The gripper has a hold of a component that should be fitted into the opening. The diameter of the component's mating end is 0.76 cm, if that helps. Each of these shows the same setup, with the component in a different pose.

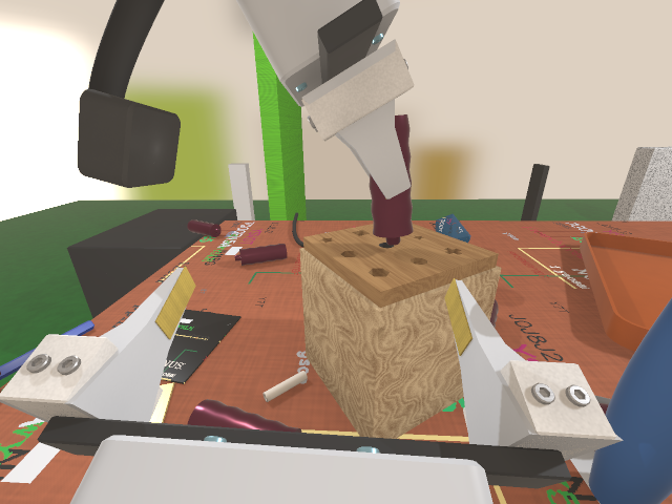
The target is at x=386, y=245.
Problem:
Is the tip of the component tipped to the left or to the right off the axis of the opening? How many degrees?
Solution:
6° right
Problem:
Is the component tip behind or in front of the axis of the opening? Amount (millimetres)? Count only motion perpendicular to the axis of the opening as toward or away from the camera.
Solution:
7.1 mm in front
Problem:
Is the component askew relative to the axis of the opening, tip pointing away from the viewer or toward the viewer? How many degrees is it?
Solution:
1° toward
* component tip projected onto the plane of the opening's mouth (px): x=392, y=250

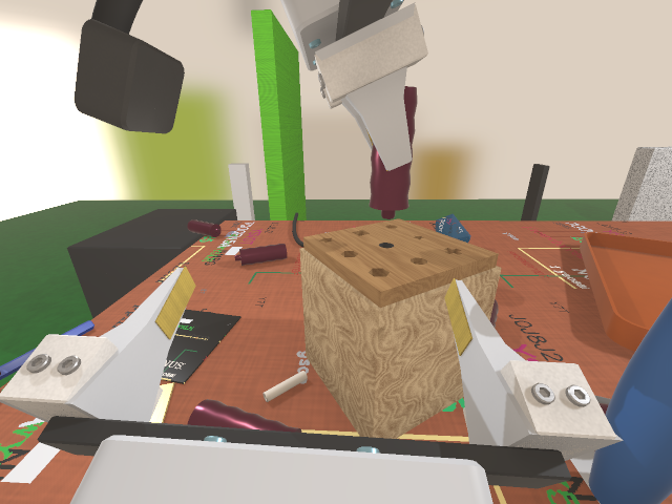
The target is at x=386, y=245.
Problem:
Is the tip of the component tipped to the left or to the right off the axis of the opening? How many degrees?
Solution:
0°
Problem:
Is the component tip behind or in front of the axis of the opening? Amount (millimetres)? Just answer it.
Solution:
0.0 mm
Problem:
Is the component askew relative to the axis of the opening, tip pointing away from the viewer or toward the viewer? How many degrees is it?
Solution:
0°
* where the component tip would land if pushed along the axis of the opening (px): x=386, y=245

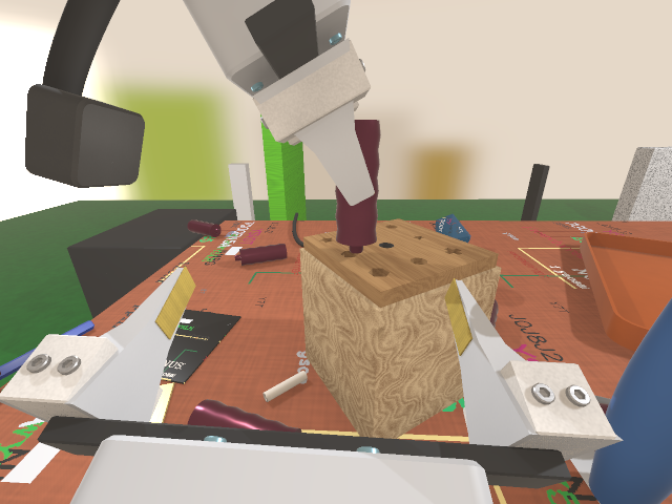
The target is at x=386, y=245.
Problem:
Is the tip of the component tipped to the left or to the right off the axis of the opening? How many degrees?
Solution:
0°
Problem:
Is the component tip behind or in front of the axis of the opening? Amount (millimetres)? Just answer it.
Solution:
16.9 mm in front
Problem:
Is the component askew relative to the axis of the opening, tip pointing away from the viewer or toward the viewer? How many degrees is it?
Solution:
2° toward
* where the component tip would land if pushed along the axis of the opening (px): x=356, y=255

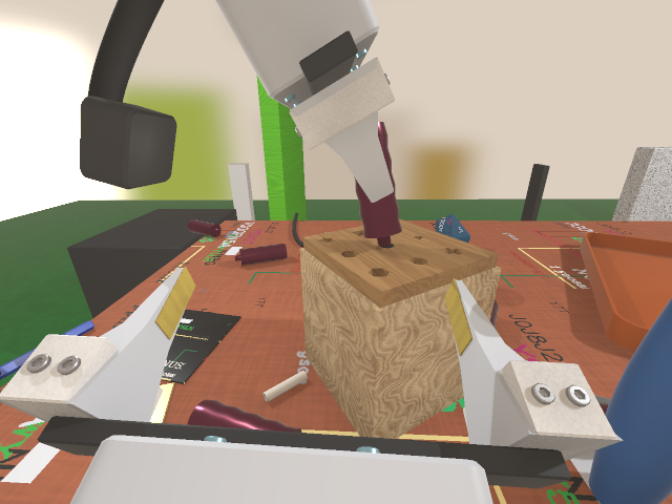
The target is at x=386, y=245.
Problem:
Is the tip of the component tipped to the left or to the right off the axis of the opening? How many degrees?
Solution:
12° right
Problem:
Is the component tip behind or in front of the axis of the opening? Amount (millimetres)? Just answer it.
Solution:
3.7 mm in front
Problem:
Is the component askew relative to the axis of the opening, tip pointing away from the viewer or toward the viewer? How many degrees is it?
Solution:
7° toward
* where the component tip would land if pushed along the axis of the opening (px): x=384, y=247

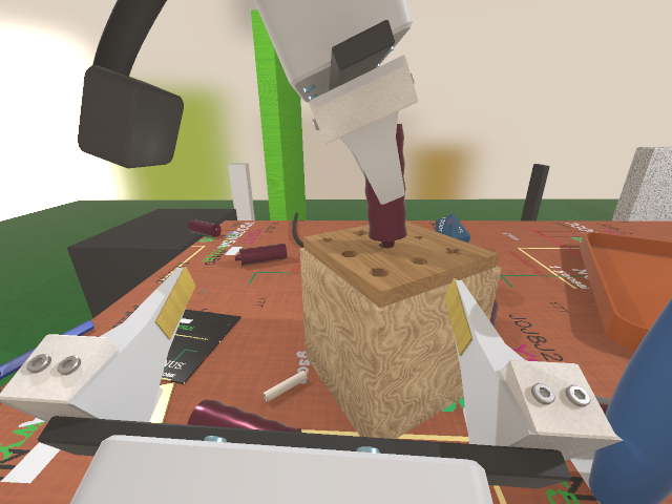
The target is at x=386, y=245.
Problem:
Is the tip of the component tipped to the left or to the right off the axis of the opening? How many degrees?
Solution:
6° right
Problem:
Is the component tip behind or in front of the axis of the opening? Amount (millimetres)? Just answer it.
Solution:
1.6 mm in front
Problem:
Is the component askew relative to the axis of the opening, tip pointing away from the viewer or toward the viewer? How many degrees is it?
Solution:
1° away
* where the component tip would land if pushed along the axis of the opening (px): x=388, y=246

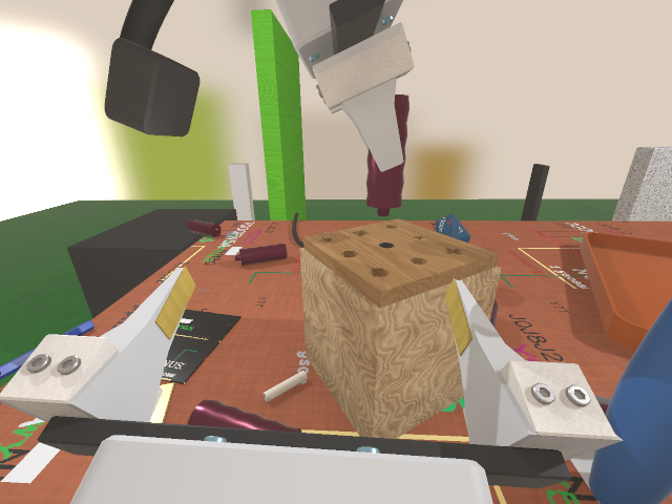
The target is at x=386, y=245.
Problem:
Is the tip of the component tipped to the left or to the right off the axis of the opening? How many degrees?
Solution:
0°
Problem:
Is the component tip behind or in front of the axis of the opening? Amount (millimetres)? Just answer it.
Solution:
12.3 mm behind
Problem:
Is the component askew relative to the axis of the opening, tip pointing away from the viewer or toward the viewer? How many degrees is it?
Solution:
0°
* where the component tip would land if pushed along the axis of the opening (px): x=382, y=237
